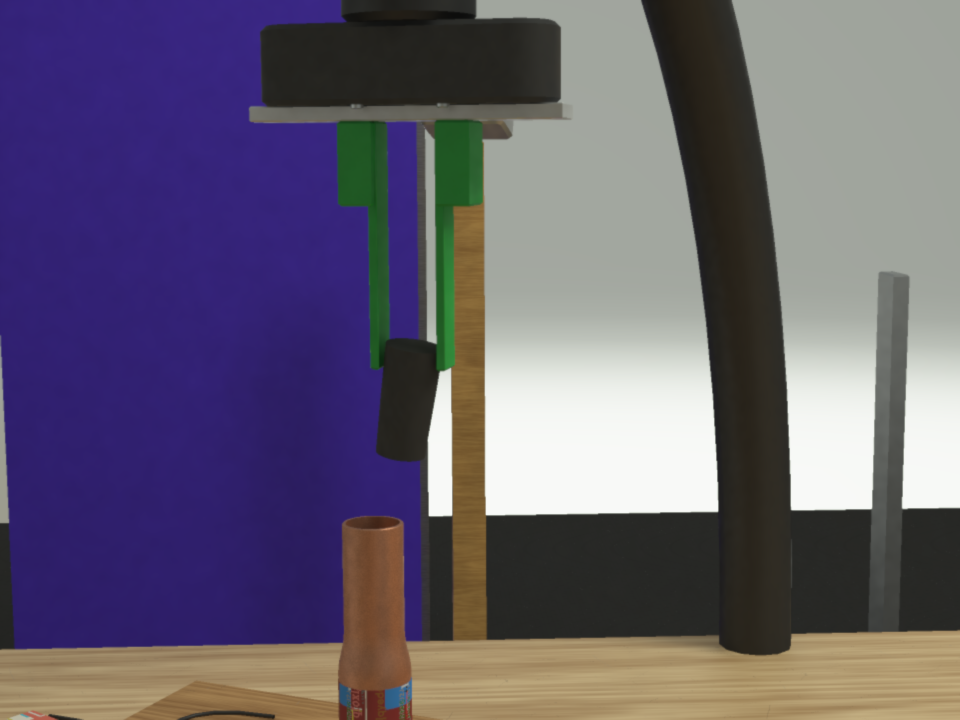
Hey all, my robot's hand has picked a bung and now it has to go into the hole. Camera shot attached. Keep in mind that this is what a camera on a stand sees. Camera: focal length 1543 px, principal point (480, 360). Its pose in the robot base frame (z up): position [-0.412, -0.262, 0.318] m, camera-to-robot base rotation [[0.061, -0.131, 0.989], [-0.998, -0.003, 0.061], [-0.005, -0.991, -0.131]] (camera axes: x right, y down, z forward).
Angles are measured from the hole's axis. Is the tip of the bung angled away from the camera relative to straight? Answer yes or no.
yes
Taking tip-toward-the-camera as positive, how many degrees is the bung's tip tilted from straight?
-7 degrees
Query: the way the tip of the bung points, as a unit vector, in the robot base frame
[0.10, 0.15, -0.98]
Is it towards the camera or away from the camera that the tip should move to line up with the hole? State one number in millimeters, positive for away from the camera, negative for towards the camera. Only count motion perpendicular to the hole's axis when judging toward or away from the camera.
11.7
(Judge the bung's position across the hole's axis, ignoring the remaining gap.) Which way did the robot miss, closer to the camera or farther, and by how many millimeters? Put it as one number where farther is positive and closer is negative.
-11.7 mm
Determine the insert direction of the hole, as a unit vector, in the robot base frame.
[0.00, 0.00, -1.00]
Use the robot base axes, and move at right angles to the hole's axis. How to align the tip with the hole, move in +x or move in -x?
+x
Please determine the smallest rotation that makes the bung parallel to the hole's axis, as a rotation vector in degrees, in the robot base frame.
[-9, 6, 0]
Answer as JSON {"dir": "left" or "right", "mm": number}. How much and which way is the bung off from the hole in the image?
{"dir": "right", "mm": 11.7}
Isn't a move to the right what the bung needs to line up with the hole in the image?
No
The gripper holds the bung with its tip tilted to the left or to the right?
The tip is tilted to the left.
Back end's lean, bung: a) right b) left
a
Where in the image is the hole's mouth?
(372, 522)
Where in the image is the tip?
(400, 453)
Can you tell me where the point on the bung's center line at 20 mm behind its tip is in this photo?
(406, 406)
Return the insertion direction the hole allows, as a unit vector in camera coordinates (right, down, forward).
[0.01, 0.99, 0.13]
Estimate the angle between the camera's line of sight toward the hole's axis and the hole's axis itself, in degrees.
77
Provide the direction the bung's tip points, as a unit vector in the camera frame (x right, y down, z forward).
[-0.14, 0.96, 0.24]
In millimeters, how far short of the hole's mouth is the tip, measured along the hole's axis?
31.0 mm
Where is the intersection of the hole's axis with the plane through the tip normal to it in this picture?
(371, 448)
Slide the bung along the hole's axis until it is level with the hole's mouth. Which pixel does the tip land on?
(401, 528)
